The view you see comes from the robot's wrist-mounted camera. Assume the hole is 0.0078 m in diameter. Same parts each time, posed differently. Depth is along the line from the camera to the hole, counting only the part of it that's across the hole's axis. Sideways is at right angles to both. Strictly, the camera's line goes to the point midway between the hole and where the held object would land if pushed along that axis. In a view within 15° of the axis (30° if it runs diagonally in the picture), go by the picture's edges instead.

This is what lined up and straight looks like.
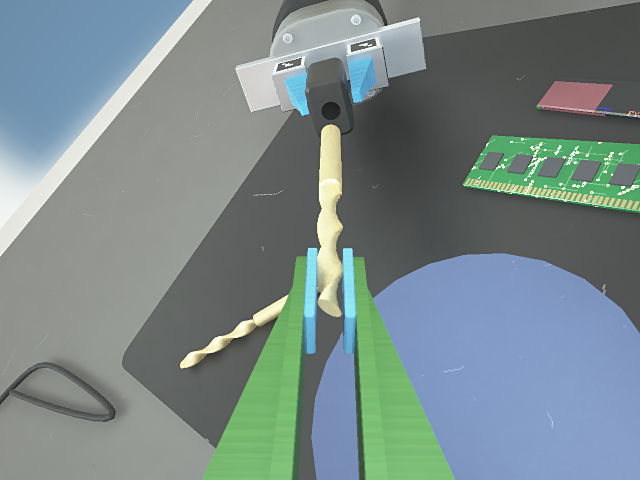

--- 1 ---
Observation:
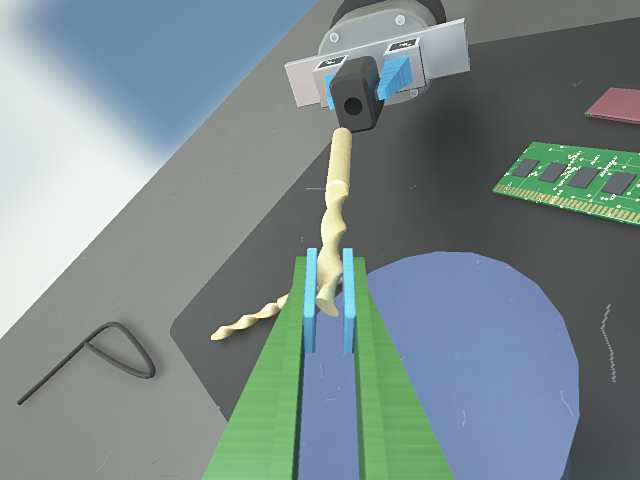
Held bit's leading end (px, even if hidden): (342, 135)
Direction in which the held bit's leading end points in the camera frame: [0.06, -0.60, 0.80]

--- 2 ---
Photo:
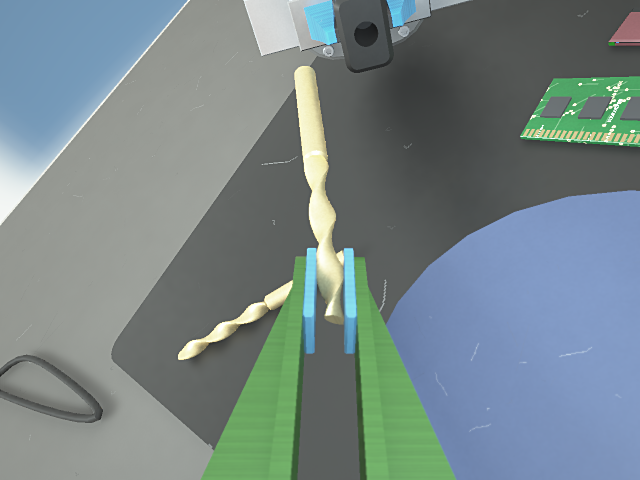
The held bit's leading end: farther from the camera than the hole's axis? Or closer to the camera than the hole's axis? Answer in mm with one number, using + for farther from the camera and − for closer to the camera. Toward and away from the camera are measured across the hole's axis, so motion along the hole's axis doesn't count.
11
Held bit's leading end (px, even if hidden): (304, 73)
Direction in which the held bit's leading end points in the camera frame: [-0.10, -0.82, 0.56]

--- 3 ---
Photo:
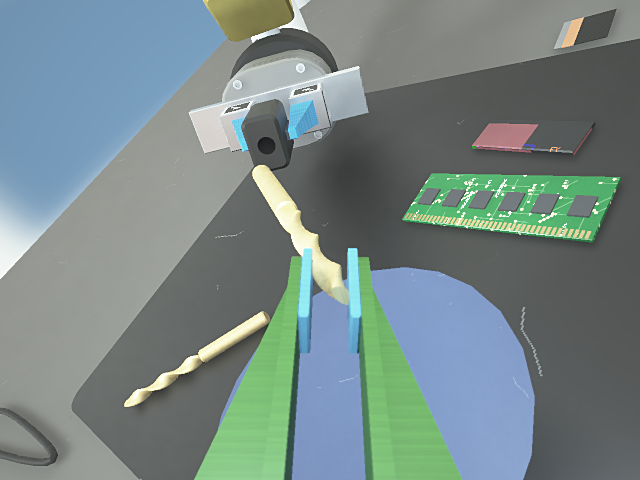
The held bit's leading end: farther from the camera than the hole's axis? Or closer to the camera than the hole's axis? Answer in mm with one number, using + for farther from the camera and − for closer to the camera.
1
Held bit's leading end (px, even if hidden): (261, 173)
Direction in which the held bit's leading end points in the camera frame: [-0.31, -0.43, 0.85]

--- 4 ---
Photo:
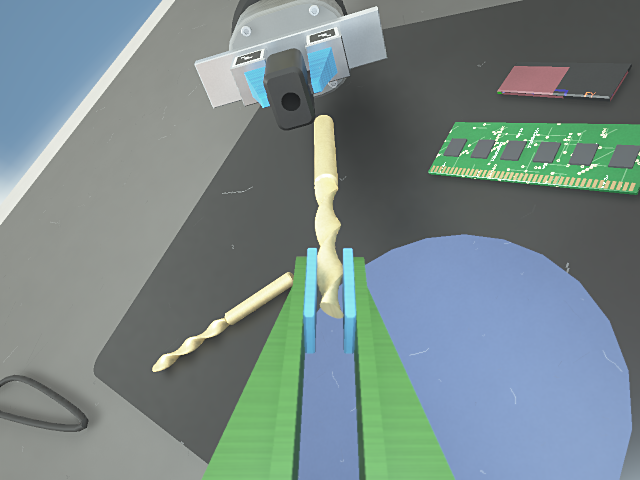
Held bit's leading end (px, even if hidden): (323, 122)
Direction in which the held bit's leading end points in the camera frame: [-0.02, -0.65, 0.76]
